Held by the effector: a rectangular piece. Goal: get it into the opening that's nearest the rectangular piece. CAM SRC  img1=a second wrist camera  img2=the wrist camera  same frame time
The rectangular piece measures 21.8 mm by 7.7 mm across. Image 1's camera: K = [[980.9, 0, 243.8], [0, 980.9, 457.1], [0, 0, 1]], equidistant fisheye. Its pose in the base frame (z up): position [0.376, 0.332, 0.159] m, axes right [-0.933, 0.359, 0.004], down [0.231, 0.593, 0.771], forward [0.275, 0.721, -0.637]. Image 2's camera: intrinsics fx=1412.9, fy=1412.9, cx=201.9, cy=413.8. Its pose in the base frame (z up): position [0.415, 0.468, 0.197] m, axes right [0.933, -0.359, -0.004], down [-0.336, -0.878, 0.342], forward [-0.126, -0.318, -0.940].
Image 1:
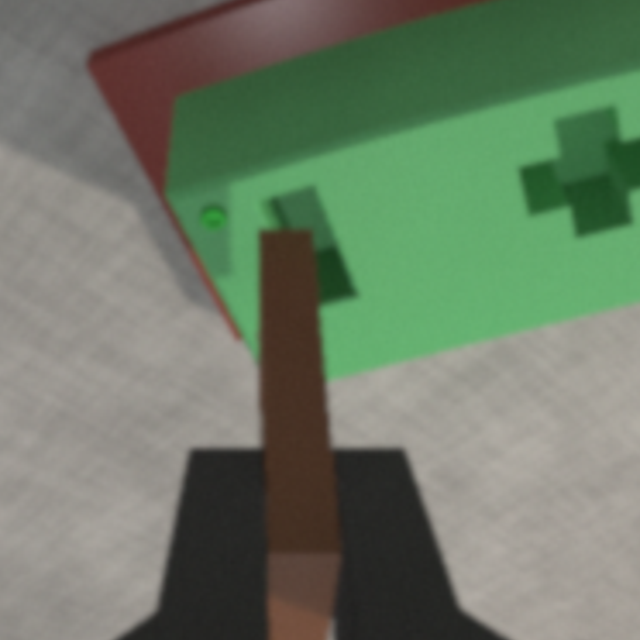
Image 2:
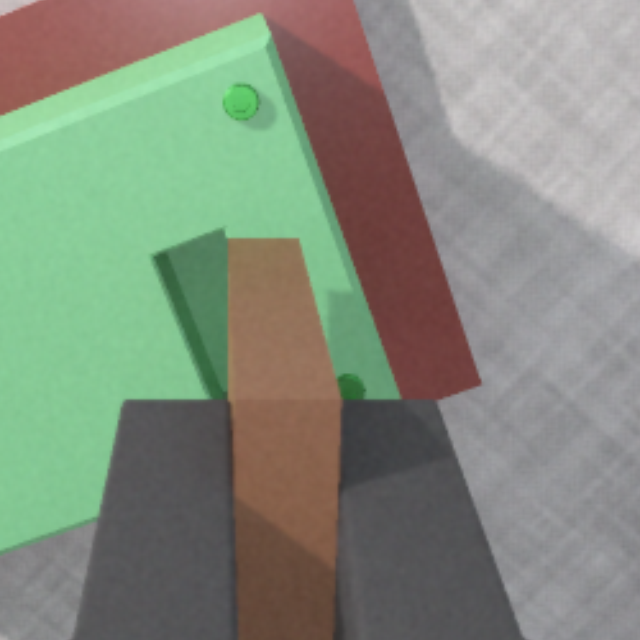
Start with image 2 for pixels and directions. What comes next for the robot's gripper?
Roll the rectangular piece 21° counterclockwise, as seen from its back end. Shift the rectangular piece 4.3 mm left and 1.4 mm away from the camera. Then push it straight in.
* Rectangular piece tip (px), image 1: [283, 285]
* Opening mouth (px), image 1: [309, 251]
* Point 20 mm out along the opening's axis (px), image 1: [316, 341]
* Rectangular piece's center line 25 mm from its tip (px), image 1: [290, 410]
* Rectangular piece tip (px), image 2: [262, 334]
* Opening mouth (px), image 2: [224, 333]
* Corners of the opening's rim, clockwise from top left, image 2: [153, 257], [223, 230], [292, 407], [224, 432]
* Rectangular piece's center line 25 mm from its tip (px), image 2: [270, 408]
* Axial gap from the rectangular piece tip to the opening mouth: 6.2 mm
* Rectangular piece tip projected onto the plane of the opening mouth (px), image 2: [260, 319]
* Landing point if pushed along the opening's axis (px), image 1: [282, 260]
